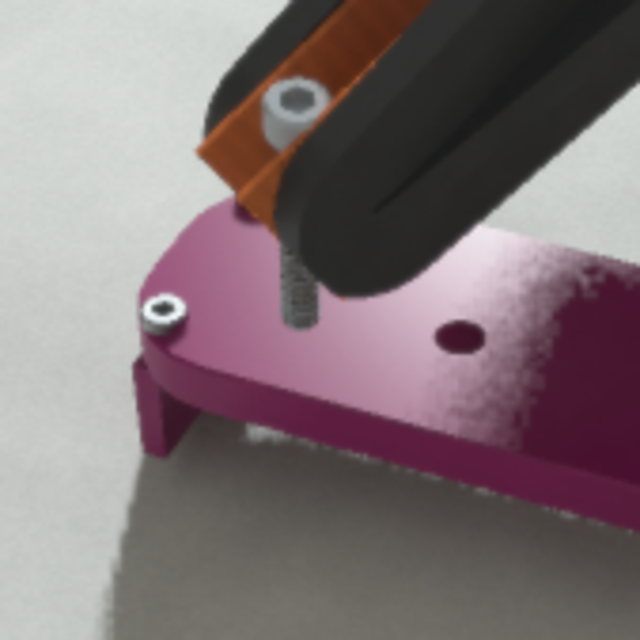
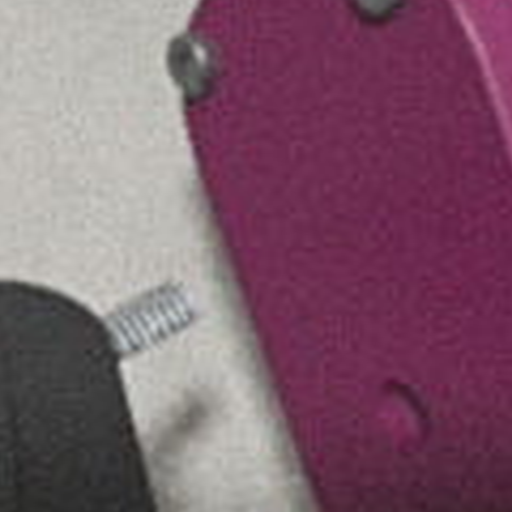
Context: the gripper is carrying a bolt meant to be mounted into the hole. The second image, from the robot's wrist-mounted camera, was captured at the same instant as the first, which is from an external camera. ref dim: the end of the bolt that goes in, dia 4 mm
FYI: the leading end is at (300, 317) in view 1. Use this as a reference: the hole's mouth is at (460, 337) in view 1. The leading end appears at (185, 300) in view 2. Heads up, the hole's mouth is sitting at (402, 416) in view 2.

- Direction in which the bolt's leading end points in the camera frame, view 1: [-0.06, 0.63, 0.78]
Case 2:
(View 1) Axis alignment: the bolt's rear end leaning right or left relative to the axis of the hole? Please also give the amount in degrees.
Right, 2°
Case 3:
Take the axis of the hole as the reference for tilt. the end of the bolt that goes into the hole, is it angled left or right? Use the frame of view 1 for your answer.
left
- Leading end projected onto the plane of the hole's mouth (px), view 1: (303, 371)
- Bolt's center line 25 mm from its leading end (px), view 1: (298, 139)
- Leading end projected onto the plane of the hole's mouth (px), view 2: (257, 270)
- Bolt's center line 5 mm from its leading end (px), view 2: (130, 328)
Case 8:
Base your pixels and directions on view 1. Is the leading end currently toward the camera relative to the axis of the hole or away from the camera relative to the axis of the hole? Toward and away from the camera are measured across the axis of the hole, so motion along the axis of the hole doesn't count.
Toward
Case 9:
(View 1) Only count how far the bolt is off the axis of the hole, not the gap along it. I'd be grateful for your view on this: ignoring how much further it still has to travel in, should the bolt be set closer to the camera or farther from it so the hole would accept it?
farther
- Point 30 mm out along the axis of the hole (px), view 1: (462, 95)
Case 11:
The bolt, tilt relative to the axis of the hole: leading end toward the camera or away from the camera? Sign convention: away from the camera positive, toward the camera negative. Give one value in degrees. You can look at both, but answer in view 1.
10
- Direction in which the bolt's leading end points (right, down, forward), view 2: [0.86, -0.44, 0.25]
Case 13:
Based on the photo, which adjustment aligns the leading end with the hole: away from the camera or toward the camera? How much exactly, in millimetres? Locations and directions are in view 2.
Toward, 8.8 mm
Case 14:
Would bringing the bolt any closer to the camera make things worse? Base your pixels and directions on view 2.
No
